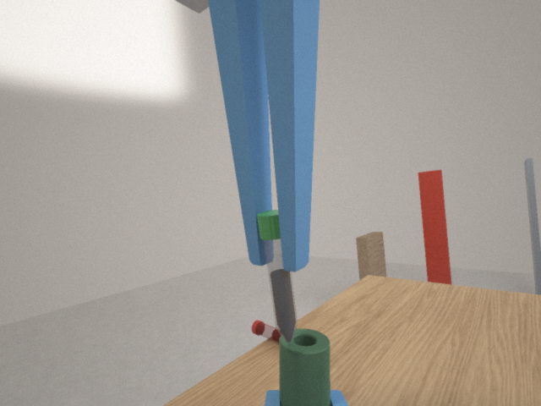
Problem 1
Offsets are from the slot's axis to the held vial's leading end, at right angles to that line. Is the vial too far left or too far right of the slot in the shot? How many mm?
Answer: Left, 6.8 mm

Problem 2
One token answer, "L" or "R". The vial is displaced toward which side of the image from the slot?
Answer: L

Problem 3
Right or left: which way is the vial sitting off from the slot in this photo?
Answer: left

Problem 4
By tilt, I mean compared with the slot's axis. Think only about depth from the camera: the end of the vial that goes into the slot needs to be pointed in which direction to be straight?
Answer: Toward the camera

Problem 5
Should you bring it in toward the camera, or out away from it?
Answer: Out away from it

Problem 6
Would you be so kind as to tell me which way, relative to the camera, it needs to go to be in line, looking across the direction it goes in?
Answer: Away from the camera

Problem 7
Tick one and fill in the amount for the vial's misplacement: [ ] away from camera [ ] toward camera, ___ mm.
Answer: Toward camera, 9.0 mm

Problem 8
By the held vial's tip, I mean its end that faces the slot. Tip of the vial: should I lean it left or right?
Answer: Left.

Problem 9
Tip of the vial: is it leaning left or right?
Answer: Right.
